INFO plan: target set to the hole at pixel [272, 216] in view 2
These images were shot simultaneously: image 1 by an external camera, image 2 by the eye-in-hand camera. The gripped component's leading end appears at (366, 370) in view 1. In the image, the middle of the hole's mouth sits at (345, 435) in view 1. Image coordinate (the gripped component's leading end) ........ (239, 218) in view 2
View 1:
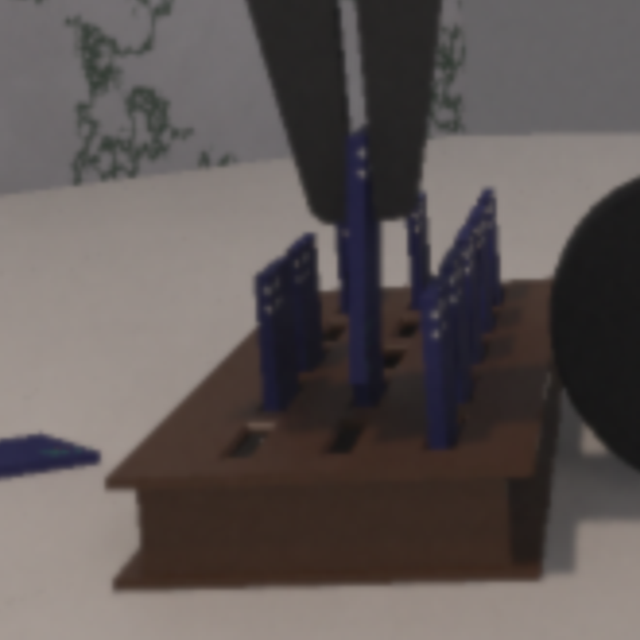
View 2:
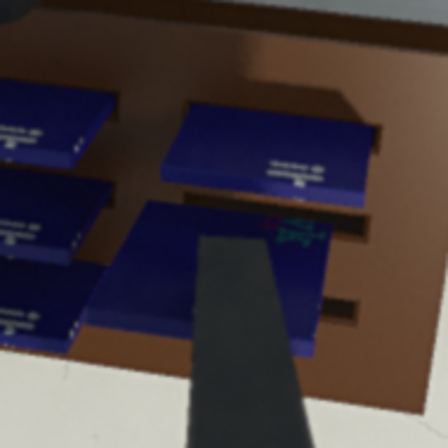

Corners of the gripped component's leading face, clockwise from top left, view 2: (147, 198), (333, 223), (331, 238), (147, 213)
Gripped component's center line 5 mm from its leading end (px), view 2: (233, 233)
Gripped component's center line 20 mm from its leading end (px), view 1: (365, 219)
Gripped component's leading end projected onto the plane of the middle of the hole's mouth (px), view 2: (248, 192)
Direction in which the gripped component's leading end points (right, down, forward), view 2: [0.15, -0.31, 0.94]
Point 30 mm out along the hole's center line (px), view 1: (328, 209)
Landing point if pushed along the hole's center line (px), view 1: (370, 429)
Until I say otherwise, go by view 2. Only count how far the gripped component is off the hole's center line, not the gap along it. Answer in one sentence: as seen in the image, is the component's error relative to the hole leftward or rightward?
Its error is leftward.
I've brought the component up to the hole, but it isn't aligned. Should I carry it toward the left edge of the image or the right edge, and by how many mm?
The right edge, 4.0 mm
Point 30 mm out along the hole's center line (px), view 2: (238, 330)
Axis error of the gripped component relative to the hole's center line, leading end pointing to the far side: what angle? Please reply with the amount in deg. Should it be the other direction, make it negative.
4
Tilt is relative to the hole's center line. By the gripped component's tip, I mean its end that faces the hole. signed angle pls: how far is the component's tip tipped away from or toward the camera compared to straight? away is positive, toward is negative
+4°
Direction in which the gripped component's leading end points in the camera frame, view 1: [0.02, 0.99, 0.10]
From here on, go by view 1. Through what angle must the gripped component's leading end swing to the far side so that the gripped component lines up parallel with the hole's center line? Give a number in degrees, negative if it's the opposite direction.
-1
